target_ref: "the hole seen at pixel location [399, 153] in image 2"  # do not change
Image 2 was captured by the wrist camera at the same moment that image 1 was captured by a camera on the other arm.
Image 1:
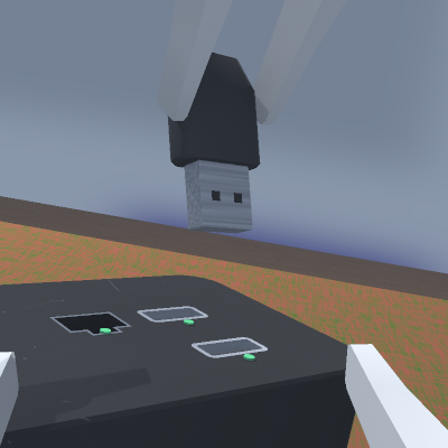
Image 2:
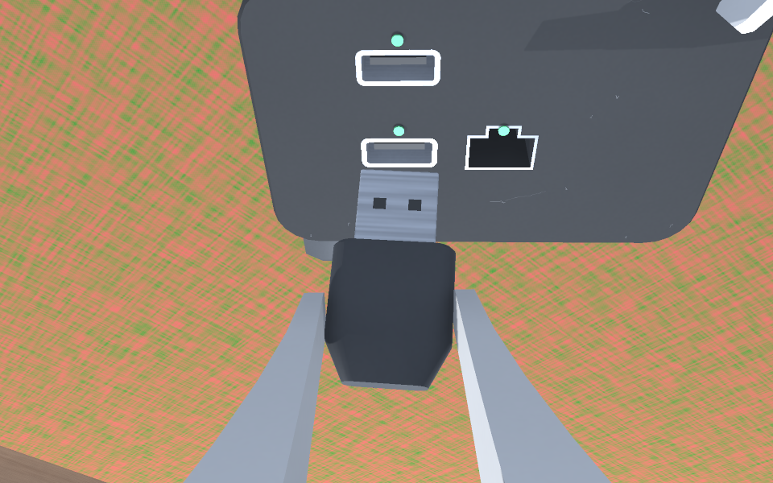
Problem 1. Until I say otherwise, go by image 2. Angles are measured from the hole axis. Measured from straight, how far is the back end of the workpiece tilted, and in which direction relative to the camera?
24°, away from the camera
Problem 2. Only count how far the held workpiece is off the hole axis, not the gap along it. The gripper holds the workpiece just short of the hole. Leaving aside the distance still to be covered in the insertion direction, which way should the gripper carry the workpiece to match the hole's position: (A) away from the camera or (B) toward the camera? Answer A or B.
A
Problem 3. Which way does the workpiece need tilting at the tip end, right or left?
Left
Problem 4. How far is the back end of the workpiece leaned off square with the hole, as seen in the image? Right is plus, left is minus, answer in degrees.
-2°
